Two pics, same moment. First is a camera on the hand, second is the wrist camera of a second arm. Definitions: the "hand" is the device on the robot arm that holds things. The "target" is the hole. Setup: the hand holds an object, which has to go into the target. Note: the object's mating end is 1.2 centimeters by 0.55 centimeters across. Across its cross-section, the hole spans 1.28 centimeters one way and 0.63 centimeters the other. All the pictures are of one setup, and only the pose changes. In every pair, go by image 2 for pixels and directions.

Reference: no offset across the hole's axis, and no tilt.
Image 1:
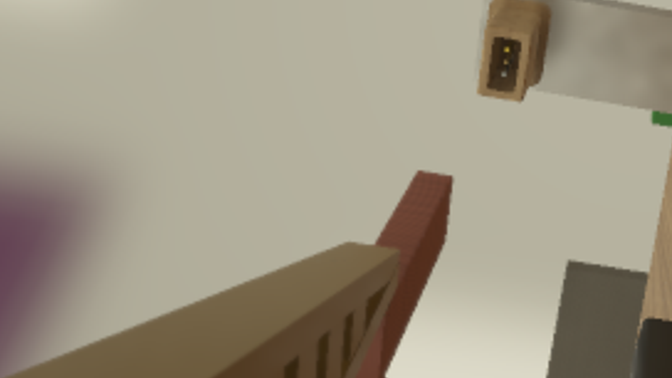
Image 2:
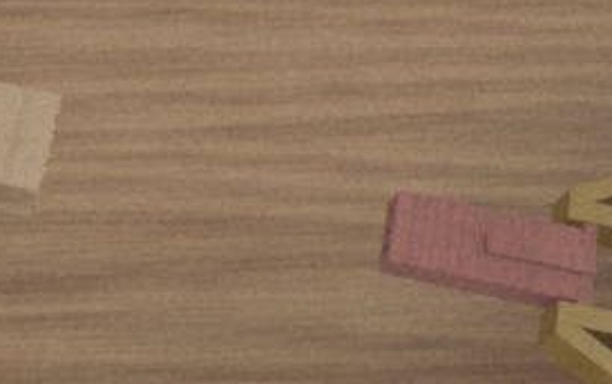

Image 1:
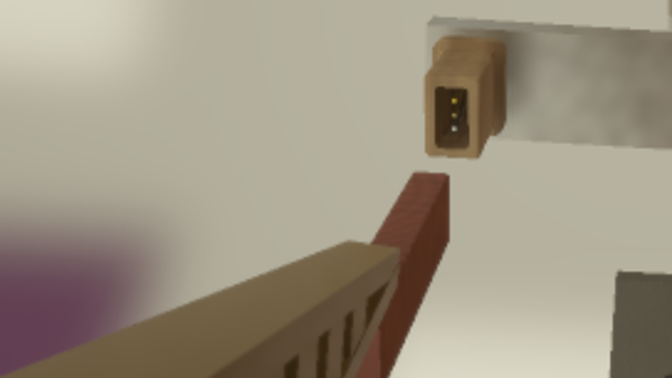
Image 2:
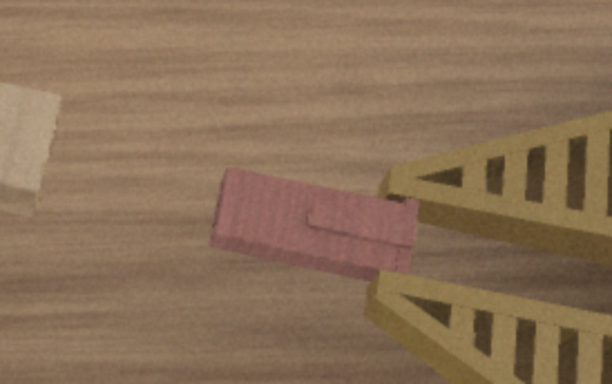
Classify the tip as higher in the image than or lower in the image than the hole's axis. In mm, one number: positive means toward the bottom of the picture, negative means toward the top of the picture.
1.9
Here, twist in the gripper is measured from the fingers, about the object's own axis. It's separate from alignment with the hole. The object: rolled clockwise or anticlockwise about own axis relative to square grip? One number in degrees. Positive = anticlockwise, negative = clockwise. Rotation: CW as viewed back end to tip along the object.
6
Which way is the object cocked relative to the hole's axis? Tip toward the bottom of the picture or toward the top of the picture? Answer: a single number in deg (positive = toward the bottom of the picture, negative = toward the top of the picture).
0
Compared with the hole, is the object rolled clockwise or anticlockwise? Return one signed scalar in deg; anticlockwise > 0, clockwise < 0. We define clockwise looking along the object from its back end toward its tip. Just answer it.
0
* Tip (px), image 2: (217, 206)
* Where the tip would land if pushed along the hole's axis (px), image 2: (46, 169)

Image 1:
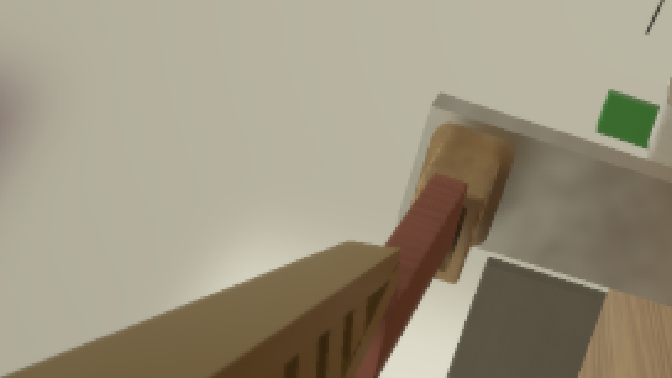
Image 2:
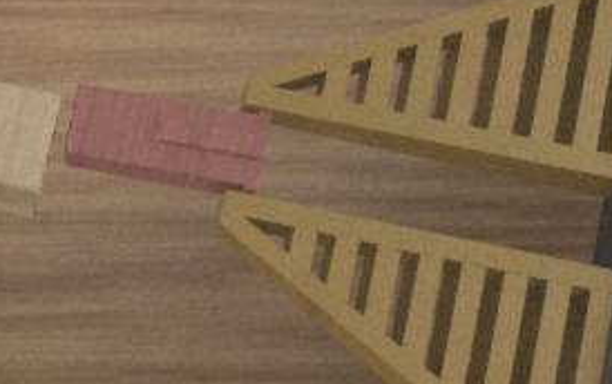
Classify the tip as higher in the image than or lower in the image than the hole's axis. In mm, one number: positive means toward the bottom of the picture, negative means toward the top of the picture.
-5.7
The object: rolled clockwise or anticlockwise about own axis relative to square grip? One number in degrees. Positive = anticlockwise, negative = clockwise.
-7
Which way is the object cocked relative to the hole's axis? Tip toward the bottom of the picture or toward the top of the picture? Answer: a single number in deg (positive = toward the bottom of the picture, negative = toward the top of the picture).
2
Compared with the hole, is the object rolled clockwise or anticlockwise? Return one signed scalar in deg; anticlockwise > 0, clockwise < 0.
2
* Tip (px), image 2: (70, 124)
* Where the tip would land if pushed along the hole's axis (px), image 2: (56, 121)
